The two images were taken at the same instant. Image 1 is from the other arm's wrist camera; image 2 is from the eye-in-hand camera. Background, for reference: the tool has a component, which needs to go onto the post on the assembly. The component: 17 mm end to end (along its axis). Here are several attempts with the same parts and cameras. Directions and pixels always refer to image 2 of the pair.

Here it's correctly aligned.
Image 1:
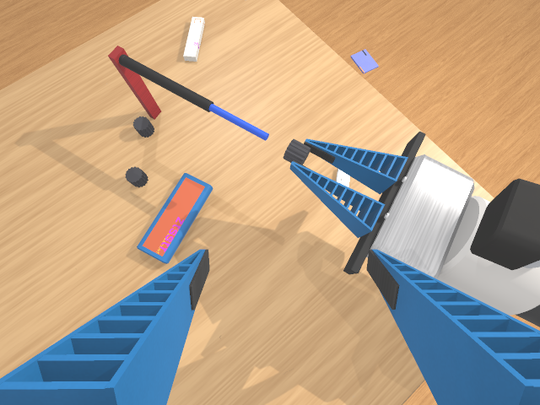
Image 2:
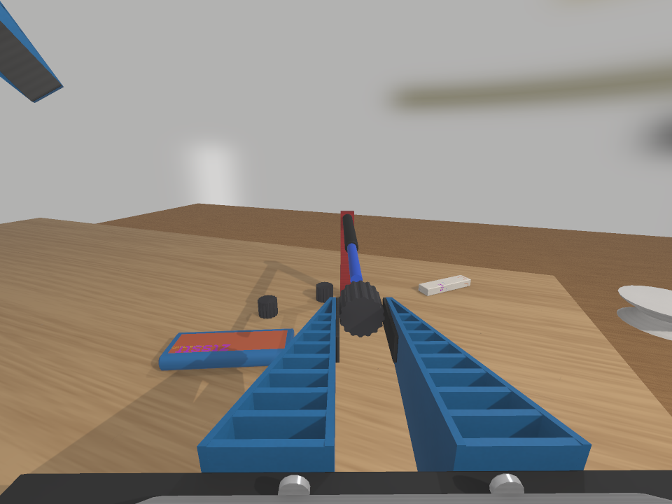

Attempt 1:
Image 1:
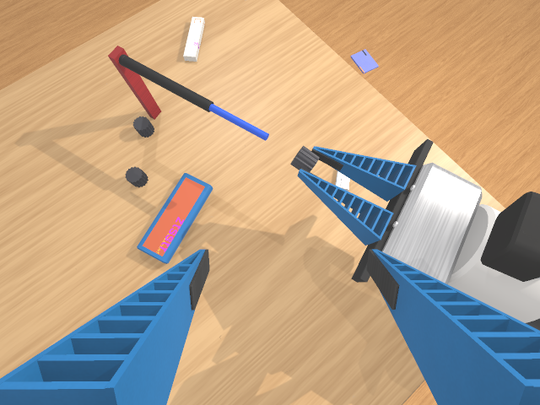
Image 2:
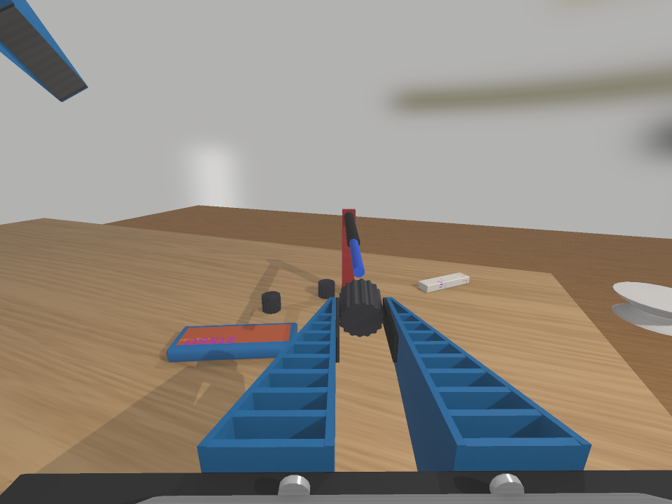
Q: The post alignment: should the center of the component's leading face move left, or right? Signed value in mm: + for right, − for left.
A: 1.5
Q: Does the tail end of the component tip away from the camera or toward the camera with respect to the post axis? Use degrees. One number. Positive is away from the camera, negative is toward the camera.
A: 12
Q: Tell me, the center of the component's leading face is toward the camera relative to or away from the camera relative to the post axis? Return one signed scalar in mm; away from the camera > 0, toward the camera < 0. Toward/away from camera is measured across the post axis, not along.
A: -0.7
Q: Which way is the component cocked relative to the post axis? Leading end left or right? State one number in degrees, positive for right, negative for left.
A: 4
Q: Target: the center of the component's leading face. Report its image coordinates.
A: (359, 295)
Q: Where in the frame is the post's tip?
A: (358, 271)

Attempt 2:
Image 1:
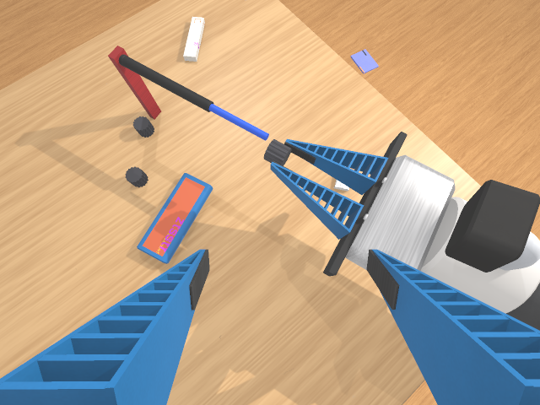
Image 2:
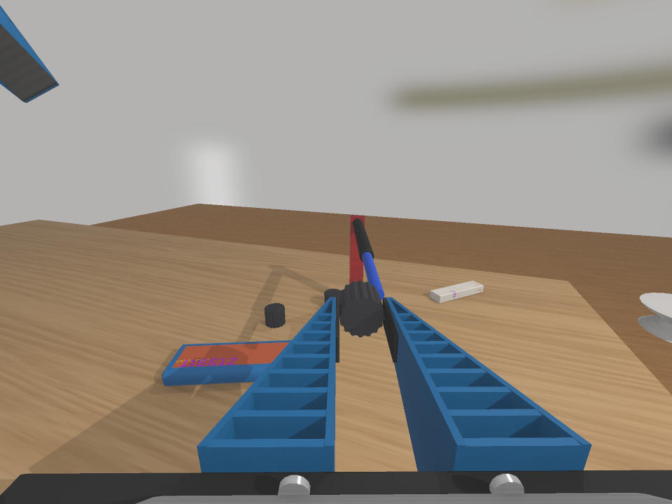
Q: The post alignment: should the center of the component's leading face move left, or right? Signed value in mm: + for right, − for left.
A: 9.1
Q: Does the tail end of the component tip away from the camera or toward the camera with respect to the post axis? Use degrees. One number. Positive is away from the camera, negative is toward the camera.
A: 0
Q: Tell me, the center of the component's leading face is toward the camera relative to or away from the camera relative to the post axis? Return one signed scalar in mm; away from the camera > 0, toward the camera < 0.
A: -4.1
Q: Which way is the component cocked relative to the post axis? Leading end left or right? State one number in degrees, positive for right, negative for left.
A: 0
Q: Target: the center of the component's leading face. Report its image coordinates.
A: (359, 298)
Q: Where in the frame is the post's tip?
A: (377, 295)
